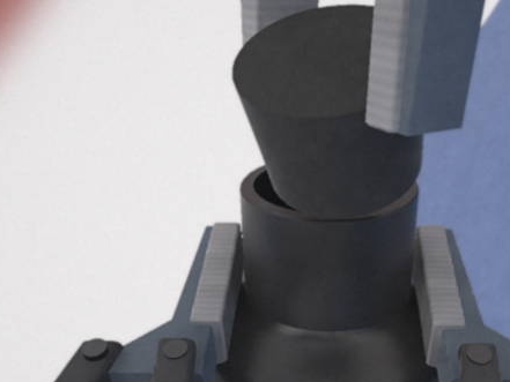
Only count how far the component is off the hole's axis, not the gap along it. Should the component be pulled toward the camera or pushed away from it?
pushed
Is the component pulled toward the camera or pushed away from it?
pulled
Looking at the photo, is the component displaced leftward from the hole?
No
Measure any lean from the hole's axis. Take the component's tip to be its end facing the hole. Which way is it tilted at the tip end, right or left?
right
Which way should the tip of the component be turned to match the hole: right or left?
Left
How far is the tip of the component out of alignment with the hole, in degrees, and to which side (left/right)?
8 degrees, right
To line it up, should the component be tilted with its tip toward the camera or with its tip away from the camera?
Tilt it 22° with its tip toward the camera.
